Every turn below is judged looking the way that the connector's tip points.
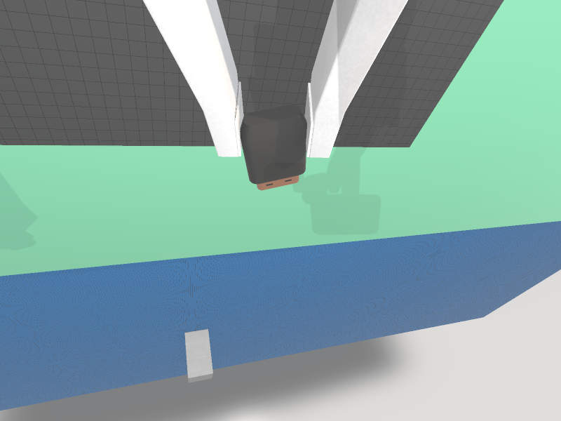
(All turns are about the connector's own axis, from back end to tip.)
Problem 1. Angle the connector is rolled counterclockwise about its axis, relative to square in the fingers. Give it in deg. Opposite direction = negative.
13
